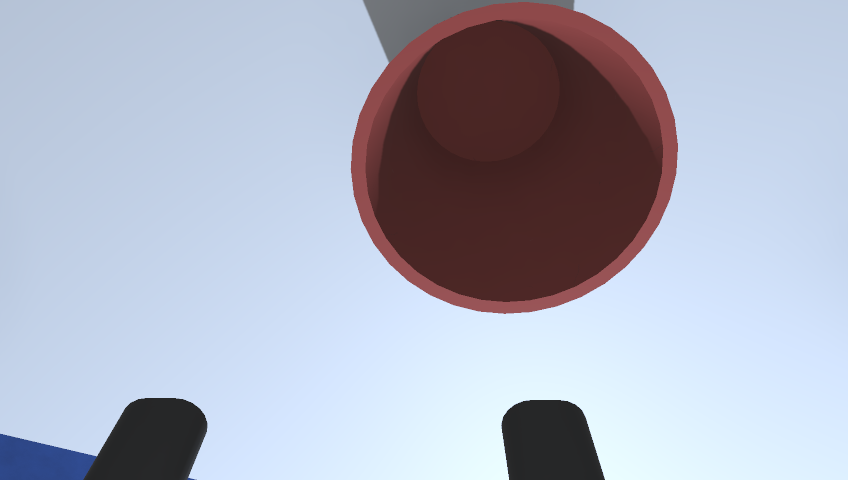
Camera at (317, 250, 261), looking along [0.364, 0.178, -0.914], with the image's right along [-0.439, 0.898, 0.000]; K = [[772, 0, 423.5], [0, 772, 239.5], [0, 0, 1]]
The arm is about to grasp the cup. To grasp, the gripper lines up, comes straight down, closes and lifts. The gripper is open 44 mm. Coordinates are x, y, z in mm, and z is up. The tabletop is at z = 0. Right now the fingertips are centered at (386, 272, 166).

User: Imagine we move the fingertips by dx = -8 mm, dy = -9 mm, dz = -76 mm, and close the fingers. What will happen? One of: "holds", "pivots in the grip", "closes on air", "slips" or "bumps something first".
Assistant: closes on air
